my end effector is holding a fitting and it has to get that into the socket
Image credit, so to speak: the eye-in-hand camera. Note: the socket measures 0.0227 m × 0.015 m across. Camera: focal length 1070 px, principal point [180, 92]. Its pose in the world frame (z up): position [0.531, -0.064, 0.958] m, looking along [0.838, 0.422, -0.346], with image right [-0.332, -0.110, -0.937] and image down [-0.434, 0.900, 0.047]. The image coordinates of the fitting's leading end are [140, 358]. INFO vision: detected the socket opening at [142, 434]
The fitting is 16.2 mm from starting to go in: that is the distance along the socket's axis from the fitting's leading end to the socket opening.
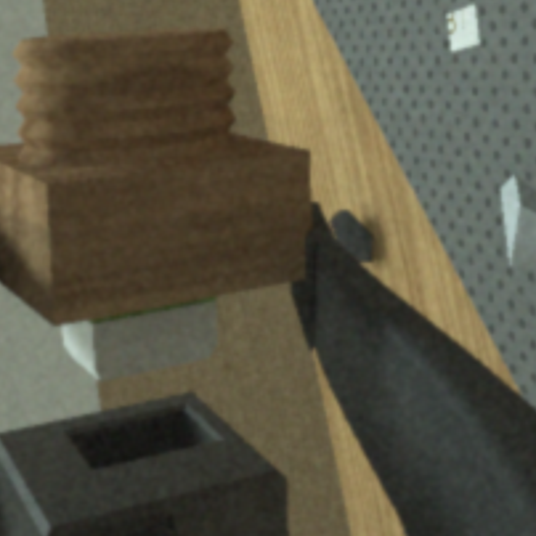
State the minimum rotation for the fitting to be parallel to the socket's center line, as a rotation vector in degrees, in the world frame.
[0, 0, -2]
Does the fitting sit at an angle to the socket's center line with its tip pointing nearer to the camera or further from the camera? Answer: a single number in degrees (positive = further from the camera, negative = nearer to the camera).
-2
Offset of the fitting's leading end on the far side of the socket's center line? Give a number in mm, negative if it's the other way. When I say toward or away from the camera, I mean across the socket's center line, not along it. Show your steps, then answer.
Tip at [140, 358], socket at [142, 434]
Gap along the axis ≈ 16.2 mm
Pushed straight in, it lands at [144, 447]
Its miss has a component of 13.2 px nearer to the camera
Scale that way ≈ 2.62 px/mm
Offset = 13.2 / 2.62 = 5.0 mm
=> -5.0
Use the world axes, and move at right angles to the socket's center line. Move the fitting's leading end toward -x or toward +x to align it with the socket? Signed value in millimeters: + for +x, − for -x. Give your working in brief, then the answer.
Move to the right ≈ -0.3 mm, along [-0.27, -0.13, -0.95]
Move further from the camera ≈ 5.0 mm, along [0.91, 0.30, -0.30]
x: -0.3 × -0.27 + 5.0 × 0.91 = 4.6 mm
=> 4.6
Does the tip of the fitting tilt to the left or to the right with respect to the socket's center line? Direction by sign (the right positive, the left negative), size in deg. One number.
0
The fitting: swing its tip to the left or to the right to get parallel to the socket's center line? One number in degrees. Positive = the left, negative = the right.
0
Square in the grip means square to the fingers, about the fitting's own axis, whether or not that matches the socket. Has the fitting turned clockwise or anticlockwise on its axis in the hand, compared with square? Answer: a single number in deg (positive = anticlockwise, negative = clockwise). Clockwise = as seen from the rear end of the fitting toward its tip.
24
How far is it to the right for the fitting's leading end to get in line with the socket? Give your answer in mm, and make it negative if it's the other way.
-0.3
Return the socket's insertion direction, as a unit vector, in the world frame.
[-0.33, 0.94, -0.04]
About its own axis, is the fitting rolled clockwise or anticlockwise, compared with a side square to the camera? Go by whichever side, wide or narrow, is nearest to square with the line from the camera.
Anticlockwise
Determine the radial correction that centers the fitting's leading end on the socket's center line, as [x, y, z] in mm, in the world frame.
[4.7, 1.6, -1.2]
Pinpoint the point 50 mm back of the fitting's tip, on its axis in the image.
[125, 66]
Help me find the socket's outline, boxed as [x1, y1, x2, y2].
[68, 405, 218, 467]
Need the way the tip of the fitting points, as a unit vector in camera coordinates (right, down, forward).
[0.04, 0.99, 0.10]
